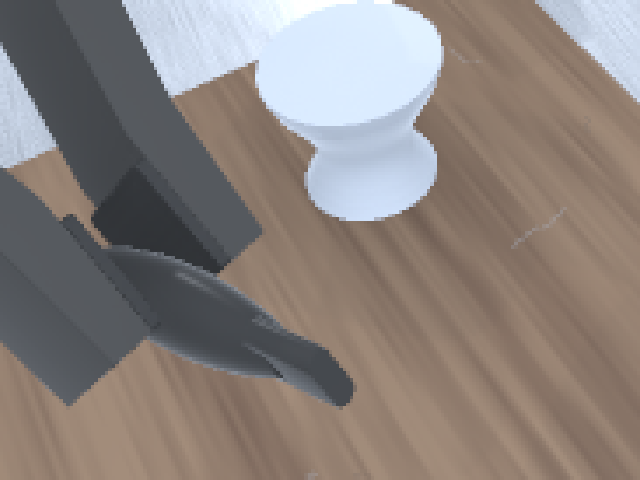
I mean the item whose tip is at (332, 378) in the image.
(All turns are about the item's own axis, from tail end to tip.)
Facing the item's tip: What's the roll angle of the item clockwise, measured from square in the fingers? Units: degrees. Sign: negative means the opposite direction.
-19
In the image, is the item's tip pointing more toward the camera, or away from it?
Toward
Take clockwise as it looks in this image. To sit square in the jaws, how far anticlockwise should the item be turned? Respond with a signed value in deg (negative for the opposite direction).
-19
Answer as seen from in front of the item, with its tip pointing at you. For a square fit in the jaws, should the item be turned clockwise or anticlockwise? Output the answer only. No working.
Clockwise
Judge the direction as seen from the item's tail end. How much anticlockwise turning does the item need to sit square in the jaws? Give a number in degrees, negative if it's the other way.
19
